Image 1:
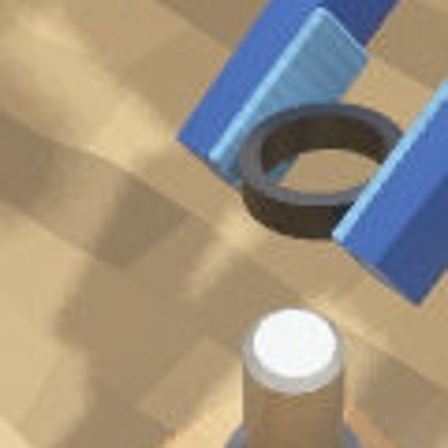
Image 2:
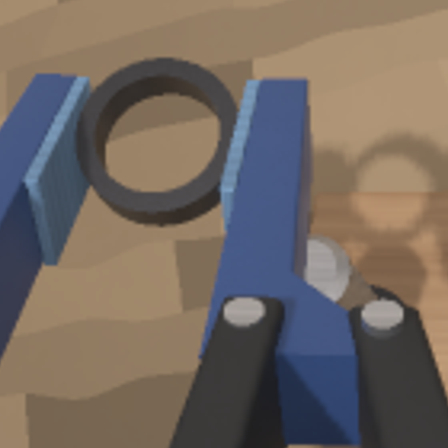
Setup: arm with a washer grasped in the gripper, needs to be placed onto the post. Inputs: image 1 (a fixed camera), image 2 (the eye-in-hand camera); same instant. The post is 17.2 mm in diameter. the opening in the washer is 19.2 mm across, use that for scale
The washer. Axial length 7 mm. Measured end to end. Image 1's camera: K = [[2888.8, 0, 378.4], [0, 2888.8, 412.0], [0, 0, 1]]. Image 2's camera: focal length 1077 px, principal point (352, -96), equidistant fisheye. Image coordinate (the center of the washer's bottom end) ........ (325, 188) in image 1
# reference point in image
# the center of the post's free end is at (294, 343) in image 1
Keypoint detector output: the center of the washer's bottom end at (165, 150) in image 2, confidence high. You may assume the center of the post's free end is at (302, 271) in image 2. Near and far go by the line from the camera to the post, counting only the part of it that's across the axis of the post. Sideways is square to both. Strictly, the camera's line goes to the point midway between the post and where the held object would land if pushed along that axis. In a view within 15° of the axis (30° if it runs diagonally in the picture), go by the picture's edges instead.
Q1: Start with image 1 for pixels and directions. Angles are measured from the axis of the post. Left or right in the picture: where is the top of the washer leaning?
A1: Left
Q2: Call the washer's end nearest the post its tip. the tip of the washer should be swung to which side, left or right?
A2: left
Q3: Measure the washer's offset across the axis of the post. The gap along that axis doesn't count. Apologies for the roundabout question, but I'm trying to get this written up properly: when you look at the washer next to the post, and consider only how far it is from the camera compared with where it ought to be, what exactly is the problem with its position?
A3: It's too close to the camera
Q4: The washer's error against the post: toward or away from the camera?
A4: Toward
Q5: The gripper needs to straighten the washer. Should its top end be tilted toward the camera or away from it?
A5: toward
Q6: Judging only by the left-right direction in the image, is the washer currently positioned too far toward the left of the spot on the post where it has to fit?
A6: No
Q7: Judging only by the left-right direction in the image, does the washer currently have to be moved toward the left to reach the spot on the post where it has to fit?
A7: Yes
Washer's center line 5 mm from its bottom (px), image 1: (324, 161)
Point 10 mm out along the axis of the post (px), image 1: (294, 308)
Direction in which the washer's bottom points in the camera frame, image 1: [0.04, 0.74, 0.67]
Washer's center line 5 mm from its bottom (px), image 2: (158, 137)
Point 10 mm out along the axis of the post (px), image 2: (285, 249)
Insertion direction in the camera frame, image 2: [0.27, 0.66, 0.70]
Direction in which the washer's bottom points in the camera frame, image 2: [0.05, 0.59, 0.81]
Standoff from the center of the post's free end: 48.0 mm
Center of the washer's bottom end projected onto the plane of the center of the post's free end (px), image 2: (269, 273)
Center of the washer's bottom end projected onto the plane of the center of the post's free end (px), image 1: (321, 368)
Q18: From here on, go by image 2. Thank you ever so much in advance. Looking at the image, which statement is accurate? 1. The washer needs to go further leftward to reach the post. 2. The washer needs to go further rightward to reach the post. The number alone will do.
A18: 2
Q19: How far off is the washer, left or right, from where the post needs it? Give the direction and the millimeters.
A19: 5.1 mm left
